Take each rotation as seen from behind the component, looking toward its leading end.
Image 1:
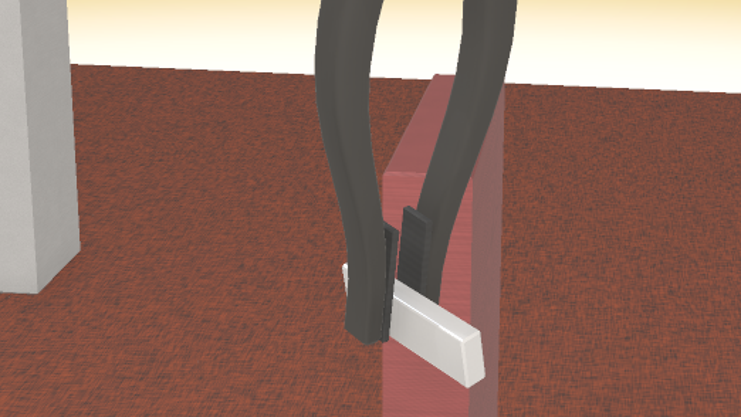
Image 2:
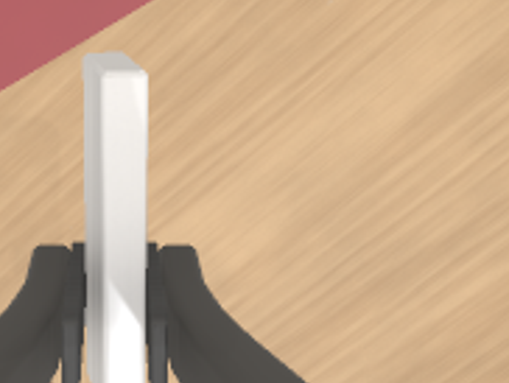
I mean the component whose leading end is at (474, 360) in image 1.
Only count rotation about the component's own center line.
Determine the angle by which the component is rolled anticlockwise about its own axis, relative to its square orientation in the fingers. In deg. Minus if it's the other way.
-12
